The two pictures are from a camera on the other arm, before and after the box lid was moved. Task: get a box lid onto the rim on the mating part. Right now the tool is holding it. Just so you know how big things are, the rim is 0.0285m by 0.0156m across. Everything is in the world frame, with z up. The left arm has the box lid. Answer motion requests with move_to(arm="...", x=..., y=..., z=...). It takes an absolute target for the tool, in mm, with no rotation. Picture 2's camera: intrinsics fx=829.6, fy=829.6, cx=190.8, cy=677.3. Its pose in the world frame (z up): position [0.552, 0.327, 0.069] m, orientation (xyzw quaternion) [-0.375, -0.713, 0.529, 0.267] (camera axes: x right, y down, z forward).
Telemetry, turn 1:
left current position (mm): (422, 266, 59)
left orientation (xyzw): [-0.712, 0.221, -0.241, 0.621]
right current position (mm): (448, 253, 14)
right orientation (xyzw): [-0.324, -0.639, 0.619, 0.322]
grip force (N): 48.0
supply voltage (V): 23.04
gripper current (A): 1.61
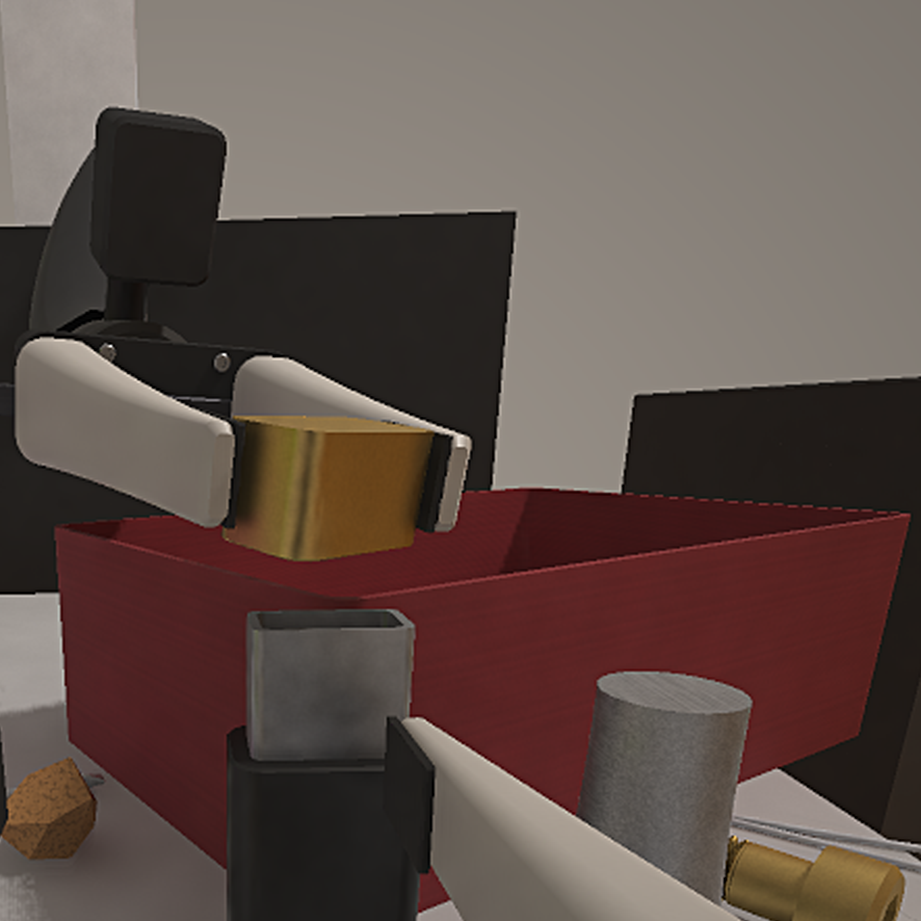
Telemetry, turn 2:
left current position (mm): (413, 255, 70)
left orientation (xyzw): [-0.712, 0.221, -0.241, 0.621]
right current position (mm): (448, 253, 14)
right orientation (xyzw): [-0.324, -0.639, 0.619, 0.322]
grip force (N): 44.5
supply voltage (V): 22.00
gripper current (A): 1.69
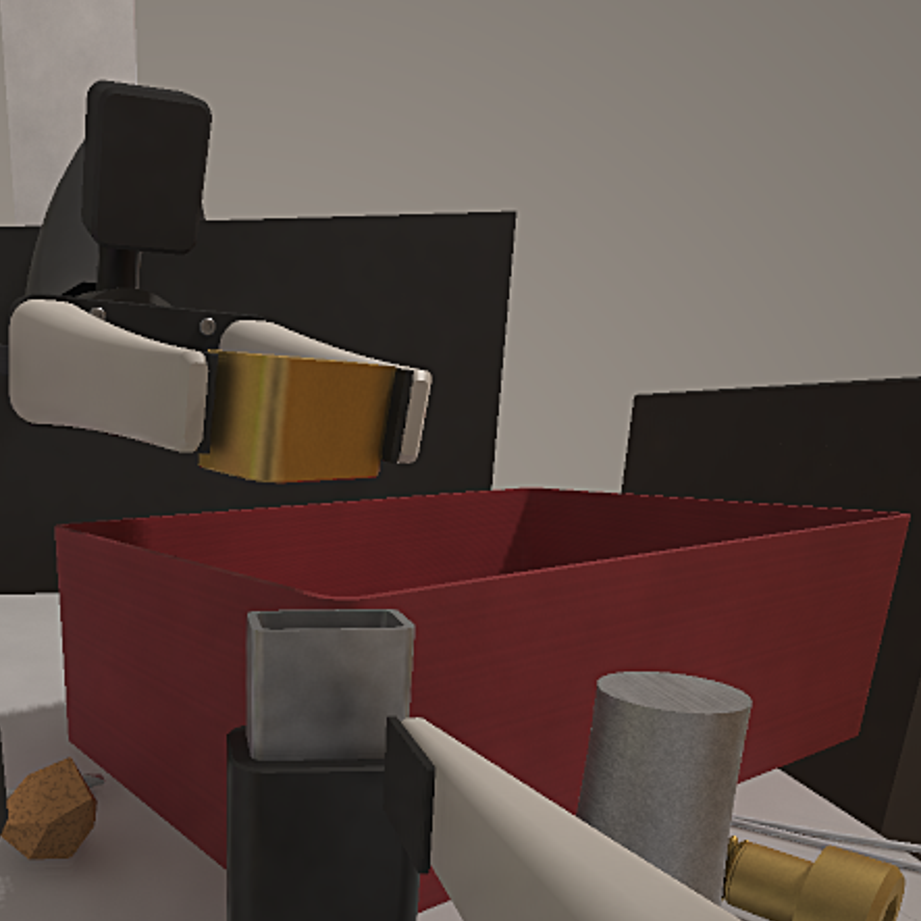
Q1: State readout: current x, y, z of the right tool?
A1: (448, 253, 14)
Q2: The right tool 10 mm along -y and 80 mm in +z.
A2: move_to(arm="right", x=448, y=243, z=94)
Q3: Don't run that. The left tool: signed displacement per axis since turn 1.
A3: (-9, -11, 11)
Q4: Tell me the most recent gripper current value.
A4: 1.69 A
